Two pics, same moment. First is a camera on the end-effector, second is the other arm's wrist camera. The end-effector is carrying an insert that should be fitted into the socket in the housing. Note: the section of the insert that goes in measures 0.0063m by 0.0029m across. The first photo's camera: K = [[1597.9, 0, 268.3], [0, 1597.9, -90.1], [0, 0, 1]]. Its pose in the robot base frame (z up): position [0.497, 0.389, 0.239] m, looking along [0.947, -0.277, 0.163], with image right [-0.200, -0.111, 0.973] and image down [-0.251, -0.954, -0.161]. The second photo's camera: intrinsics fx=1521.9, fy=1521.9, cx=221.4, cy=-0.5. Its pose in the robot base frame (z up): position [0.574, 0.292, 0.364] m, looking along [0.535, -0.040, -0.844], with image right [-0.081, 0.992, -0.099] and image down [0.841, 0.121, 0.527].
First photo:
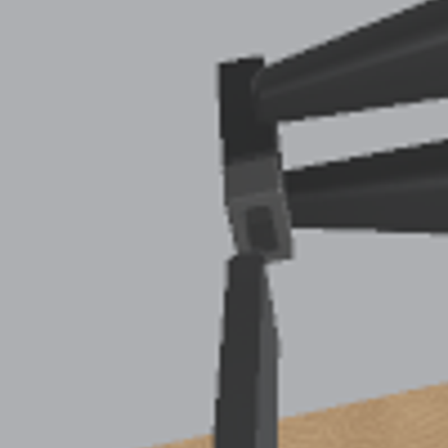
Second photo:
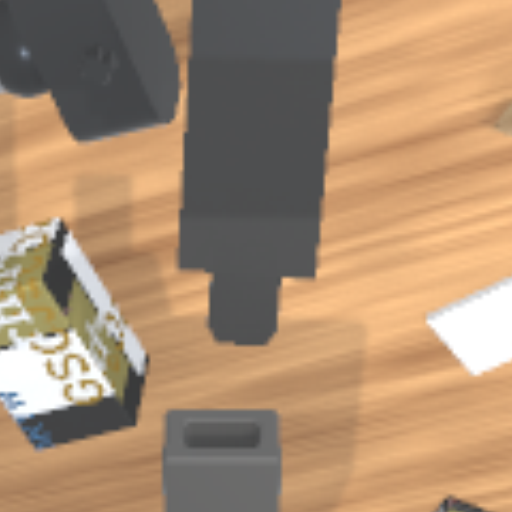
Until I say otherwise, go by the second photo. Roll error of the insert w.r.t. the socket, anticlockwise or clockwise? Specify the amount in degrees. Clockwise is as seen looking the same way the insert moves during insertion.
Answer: 2° clockwise
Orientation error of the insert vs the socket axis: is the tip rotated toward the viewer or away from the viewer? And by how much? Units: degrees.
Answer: 4° toward
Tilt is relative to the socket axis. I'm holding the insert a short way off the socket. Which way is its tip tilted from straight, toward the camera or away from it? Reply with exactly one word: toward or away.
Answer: toward
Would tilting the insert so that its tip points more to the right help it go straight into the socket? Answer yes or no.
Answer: yes
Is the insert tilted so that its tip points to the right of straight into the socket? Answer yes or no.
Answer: no
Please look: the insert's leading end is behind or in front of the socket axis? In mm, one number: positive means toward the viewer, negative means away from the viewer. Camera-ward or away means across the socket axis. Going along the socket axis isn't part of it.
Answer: -1
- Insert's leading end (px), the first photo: (255, 264)
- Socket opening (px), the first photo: (260, 231)
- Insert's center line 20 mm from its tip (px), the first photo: (250, 359)
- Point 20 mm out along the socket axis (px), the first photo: (269, 324)
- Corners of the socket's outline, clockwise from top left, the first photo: (240, 211), (268, 205), (279, 251), (251, 256)
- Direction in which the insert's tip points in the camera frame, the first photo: [0.02, -0.32, 0.95]
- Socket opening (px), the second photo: (221, 432)
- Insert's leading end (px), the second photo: (241, 338)
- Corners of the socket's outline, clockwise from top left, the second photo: (183, 419), (259, 419), (260, 446), (182, 446)
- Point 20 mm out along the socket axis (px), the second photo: (221, 248)
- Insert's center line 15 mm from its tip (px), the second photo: (252, 189)
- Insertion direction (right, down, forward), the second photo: [0.00, 0.92, 0.39]
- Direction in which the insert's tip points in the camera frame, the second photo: [-0.06, 0.94, 0.33]
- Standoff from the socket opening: 10 mm
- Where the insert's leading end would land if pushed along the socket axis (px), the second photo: (240, 427)
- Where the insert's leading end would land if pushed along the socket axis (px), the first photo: (251, 221)
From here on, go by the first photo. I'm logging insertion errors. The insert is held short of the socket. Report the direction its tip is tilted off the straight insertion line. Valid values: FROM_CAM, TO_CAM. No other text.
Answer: FROM_CAM
